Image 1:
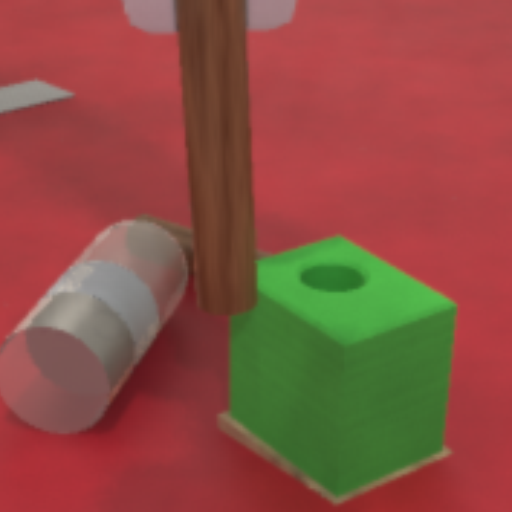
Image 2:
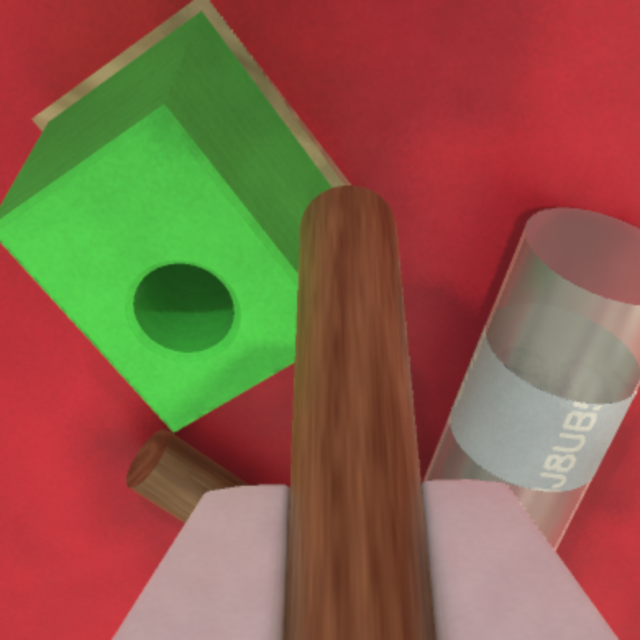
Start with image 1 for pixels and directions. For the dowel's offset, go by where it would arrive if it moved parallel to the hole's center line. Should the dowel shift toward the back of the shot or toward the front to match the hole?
Toward the back

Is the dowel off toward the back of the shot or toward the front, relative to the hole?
Toward the front

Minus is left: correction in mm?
23 mm

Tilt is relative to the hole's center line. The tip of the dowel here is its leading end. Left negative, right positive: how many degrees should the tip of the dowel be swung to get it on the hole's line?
-3°
